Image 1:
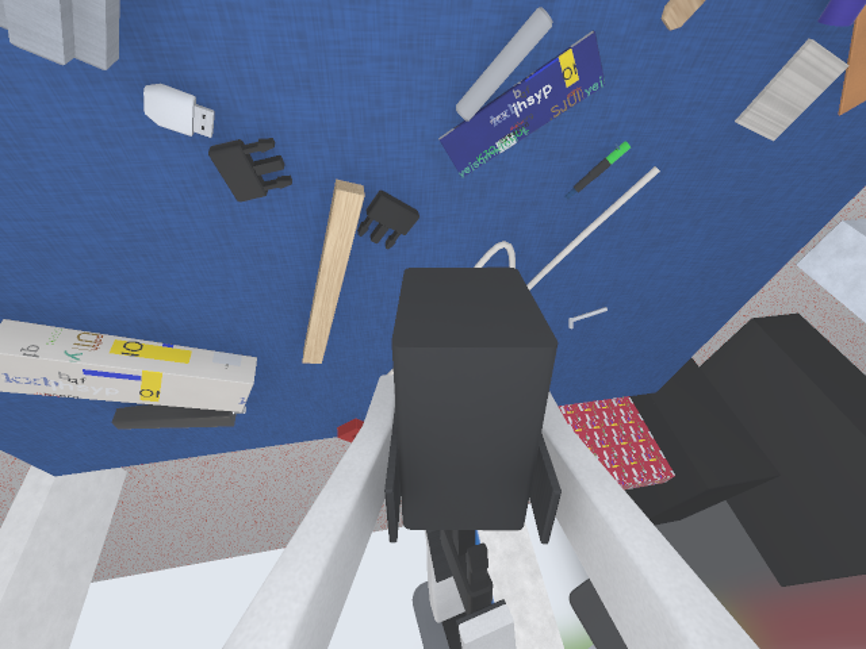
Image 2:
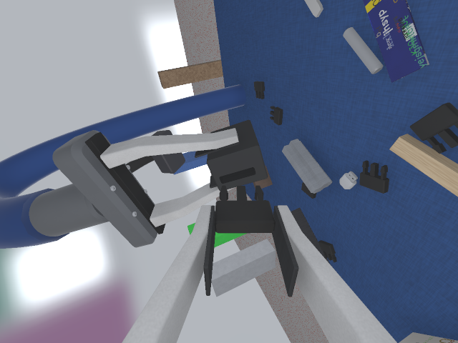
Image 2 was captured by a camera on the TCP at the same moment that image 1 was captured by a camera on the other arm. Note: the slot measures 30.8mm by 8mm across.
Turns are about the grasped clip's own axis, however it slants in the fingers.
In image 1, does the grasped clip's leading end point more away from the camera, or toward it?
toward
